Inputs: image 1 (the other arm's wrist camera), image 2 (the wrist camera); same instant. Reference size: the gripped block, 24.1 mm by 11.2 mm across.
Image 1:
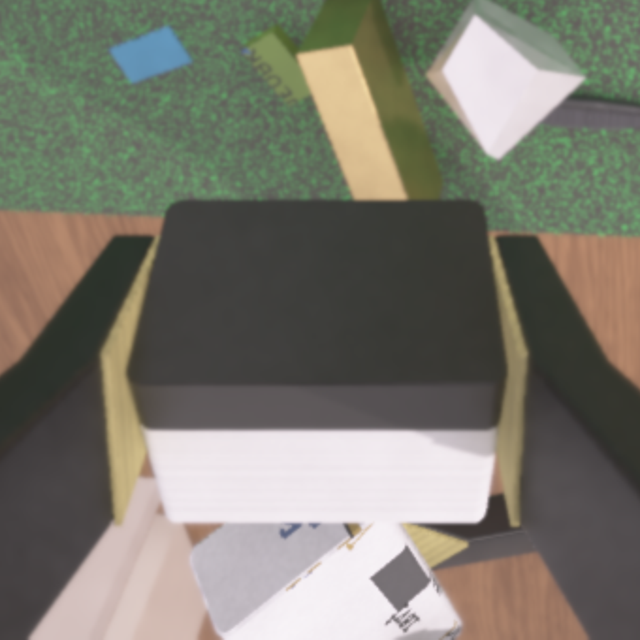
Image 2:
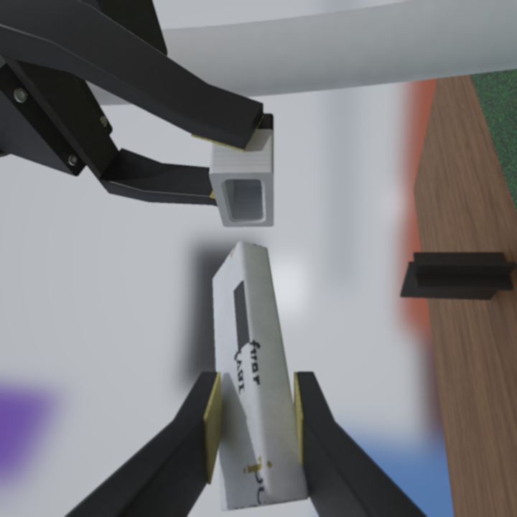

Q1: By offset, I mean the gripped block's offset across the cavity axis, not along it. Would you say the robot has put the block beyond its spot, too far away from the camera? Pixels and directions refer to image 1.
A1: No
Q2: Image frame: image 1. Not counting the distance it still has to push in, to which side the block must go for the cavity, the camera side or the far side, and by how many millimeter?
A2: To the far side, 1.2 mm.
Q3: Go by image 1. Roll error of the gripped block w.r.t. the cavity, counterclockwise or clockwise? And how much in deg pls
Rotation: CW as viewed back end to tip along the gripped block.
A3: 31 degrees clockwise
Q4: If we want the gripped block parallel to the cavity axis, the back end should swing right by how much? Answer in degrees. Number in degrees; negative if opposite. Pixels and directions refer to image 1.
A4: -14
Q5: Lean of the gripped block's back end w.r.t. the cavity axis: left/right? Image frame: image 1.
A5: right
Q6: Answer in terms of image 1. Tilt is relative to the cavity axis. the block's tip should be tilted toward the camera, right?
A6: no
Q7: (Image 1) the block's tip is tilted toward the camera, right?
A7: yes
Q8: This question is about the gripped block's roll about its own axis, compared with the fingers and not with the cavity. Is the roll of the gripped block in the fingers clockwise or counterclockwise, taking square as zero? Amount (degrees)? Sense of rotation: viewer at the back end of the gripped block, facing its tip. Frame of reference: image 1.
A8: 30 degrees clockwise
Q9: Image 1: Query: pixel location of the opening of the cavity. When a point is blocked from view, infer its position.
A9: x=328, y=423
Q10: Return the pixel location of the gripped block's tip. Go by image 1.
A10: x=285, y=530
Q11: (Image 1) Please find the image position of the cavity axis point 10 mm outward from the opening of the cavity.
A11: x=330, y=467
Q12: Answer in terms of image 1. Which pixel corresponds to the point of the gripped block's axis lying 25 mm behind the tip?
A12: x=334, y=581
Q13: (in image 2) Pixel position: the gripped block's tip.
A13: x=238, y=264
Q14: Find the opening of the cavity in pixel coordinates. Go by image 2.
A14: x=245, y=203
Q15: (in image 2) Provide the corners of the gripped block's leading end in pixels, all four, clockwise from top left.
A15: x=239, y=240, x=267, y=247, x=238, y=284, x=212, y=279
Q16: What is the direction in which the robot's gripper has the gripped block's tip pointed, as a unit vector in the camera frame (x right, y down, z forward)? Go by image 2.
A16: [-0.12, -0.80, 0.59]
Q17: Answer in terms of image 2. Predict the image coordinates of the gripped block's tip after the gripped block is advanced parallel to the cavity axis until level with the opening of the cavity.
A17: x=241, y=212
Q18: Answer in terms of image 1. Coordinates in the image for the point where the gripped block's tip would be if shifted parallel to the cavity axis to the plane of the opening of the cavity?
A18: x=275, y=441
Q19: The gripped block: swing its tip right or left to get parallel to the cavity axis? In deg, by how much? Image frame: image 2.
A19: 6 degrees right
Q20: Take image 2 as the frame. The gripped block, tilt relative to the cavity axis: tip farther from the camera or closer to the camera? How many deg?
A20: 14 degrees farther
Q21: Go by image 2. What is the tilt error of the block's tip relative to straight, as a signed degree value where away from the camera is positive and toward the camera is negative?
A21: +14°
